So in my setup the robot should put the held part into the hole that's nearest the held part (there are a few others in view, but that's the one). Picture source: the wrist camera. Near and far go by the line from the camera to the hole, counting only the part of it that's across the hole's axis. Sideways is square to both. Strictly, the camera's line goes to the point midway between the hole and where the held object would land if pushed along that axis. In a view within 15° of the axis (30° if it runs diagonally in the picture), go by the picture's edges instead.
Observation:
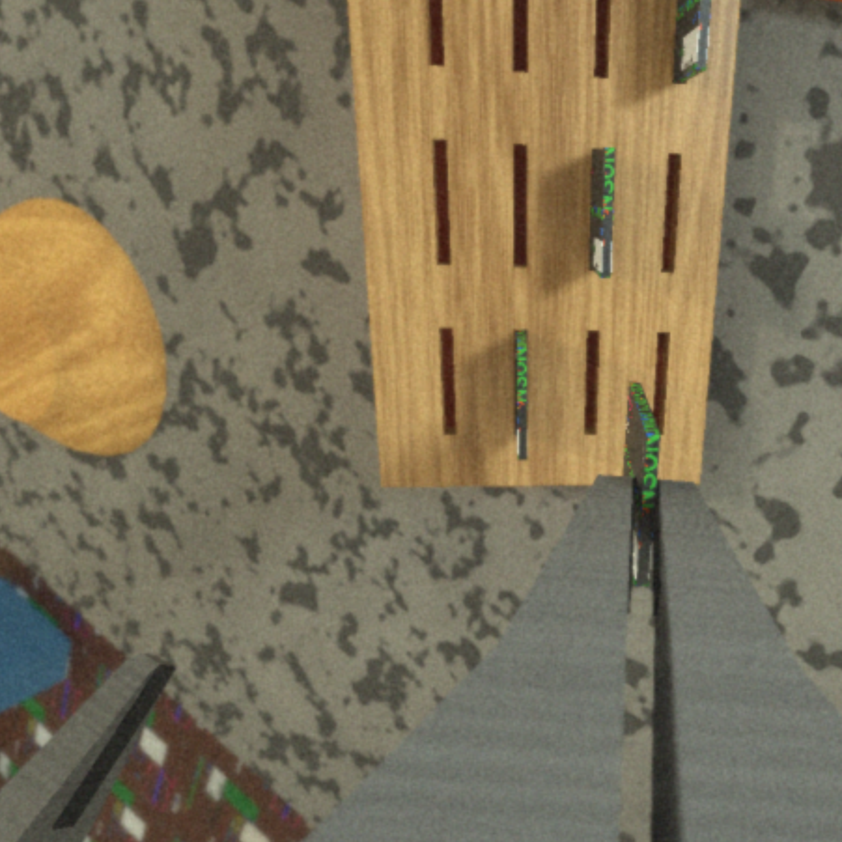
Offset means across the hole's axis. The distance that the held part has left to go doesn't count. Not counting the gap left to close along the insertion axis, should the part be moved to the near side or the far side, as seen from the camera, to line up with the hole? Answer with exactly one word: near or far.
near
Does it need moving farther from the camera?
No.
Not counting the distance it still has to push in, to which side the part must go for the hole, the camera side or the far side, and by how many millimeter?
To the camera side, 2.1 mm.
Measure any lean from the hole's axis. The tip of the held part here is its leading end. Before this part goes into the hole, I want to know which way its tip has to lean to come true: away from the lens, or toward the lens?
Toward the lens
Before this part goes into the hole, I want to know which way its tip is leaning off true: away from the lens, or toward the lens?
Away from the lens
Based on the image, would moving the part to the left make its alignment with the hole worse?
No
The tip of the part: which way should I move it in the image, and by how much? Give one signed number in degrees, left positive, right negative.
4°
